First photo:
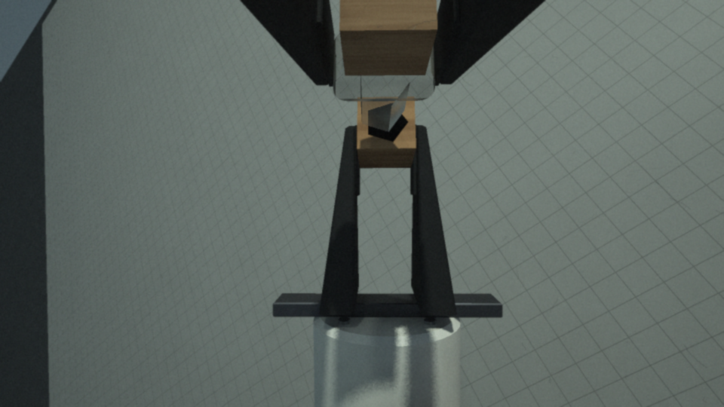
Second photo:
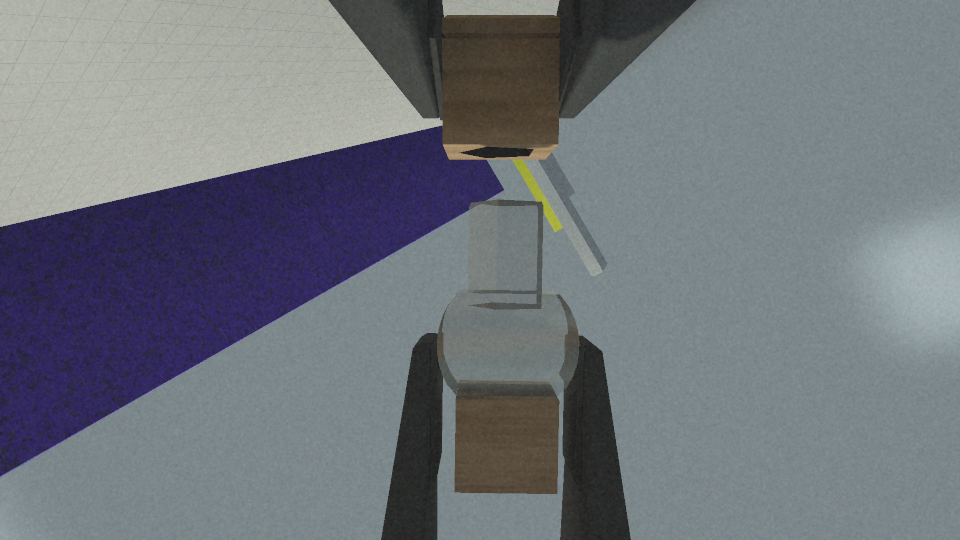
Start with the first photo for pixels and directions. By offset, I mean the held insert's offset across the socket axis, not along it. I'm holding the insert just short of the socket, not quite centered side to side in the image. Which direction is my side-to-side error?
Leftward.

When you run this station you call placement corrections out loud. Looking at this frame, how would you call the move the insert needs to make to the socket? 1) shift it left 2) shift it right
2

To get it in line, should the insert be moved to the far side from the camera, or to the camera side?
To the far side from the camera, 0.9 mm.

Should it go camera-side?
No.

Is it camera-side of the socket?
Yes.

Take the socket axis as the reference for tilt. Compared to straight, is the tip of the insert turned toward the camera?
No

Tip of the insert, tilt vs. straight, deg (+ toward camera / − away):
-2°
